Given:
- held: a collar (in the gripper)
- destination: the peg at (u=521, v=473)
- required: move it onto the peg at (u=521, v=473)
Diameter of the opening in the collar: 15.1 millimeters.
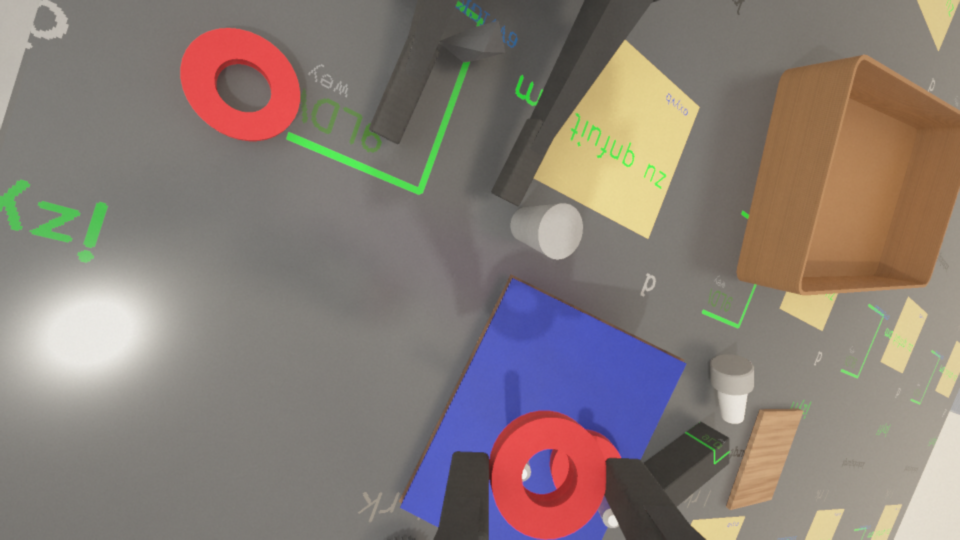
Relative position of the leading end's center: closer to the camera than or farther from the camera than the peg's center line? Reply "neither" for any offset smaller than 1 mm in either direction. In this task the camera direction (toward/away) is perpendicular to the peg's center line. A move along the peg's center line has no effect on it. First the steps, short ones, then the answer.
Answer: Leading end at (542, 466), peg at (521, 473)
Gap along the axis ≈ 27.2 mm
Pushed straight on, it lands at (532, 430)
Its miss has a component of 39.8 px closer to the camera
Scale that way ≈ 2.91 px/mm
Offset = 39.8 / 2.91 = 13.7 mm
=> closer
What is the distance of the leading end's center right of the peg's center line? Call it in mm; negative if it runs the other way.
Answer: 7.0
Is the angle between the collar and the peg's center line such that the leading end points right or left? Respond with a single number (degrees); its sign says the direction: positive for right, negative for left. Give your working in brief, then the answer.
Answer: Leading end at (542, 466)
10 mm back along its center line: (553, 482)
If it were straight, that would be at (548, 484)
The difference has a component of 5.4 px right
At about 3.88 px/mm, that's 5.4 / 3.88 = 1.4 mm
Its back end leans asin(1.4 / 10) = 8° that way, so its leading end points left
=> -8
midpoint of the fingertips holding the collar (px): (546, 474)
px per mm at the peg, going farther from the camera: 2.9
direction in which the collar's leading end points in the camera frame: [-0.11, 0.06, 0.99]
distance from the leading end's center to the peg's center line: 15.4 mm
